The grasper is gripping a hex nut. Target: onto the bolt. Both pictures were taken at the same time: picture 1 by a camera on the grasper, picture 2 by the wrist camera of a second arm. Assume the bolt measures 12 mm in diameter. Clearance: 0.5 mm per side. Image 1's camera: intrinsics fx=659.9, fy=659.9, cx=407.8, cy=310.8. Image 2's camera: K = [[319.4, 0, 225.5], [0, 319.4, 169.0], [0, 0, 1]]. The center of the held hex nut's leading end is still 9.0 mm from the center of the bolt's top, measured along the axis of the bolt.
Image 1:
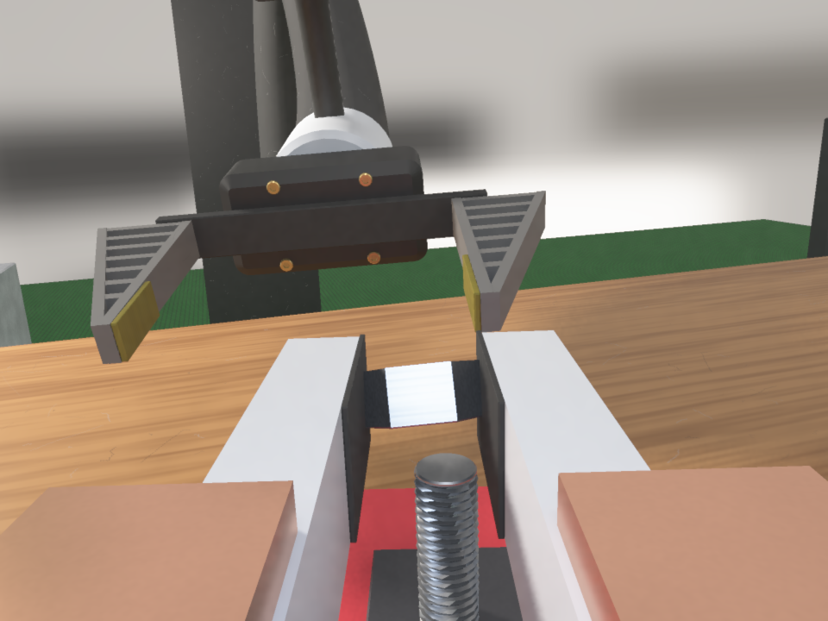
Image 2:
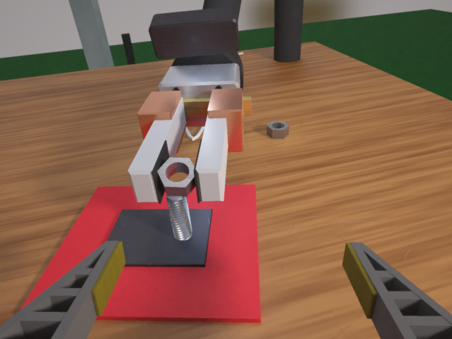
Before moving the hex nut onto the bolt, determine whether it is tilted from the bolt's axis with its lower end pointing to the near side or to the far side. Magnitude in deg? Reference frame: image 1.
near side, 21 deg
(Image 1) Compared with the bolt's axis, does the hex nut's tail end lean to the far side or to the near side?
far side
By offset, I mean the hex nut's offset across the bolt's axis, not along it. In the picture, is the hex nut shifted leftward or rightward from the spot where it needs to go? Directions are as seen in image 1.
It's shifted leftward.
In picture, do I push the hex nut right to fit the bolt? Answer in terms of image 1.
Yes
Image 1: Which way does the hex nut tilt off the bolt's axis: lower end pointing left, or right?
right
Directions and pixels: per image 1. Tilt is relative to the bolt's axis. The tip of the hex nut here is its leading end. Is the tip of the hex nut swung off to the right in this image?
Yes.
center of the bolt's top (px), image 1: [445, 467]
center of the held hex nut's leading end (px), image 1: [425, 422]
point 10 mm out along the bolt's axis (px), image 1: [444, 417]
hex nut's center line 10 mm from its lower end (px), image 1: [419, 367]
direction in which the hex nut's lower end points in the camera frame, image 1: [0.10, 0.99, -0.11]
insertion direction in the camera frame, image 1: [0.04, 0.96, 0.27]
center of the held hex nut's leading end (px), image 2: [179, 181]
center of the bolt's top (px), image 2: [175, 194]
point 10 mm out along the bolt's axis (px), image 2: [173, 180]
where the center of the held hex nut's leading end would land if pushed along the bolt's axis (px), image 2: [181, 194]
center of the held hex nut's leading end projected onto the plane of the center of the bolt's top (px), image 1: [426, 467]
